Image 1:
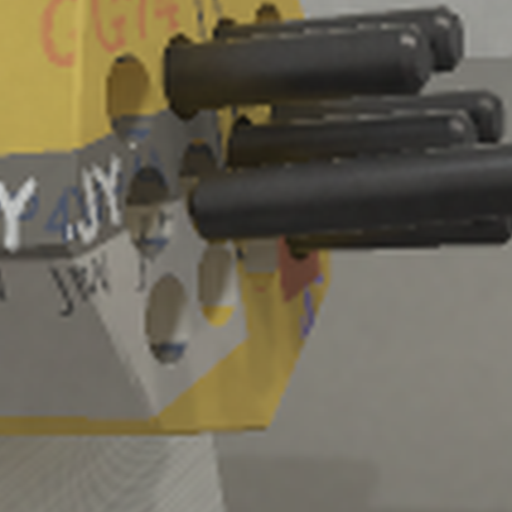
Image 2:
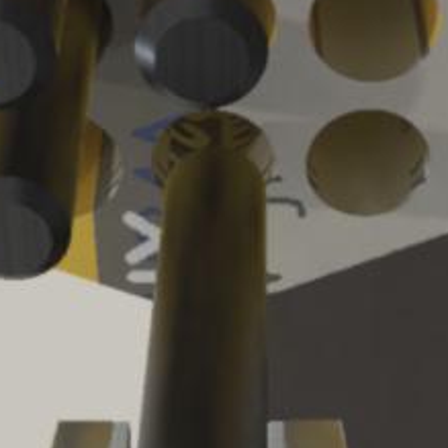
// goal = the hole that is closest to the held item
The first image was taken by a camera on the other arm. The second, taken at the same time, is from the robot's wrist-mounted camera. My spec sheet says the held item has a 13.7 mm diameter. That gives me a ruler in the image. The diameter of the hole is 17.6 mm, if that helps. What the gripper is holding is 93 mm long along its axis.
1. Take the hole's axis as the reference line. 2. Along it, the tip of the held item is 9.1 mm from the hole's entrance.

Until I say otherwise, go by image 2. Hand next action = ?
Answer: Tilt the held item's rear end 7° farther from the camera, pivoting on its tip. Shift the held item 2.1 mm farther from the camera. Then push it straight in.
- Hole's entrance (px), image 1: [149, 211]
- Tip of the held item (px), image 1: [197, 208]
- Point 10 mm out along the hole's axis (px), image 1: [197, 209]
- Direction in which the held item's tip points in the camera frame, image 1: [-0.97, 0.11, 0.23]
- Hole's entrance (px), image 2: [213, 164]
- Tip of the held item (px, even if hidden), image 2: [216, 186]
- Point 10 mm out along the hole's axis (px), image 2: [212, 203]
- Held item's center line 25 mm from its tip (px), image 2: [211, 274]
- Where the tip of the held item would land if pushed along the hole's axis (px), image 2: [216, 152]
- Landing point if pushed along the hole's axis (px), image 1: [155, 211]
